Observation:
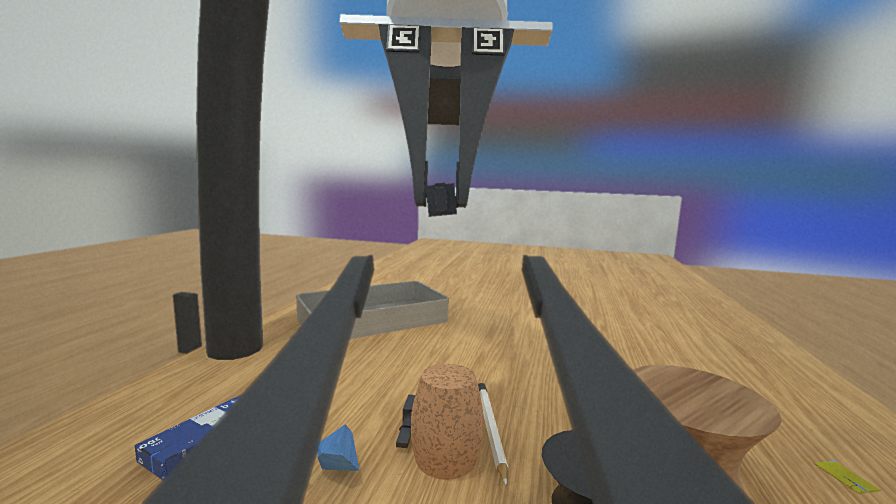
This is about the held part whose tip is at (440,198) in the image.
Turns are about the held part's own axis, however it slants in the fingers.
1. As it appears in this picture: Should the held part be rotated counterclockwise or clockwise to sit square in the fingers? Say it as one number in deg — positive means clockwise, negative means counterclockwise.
7.1
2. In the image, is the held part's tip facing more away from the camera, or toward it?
Toward
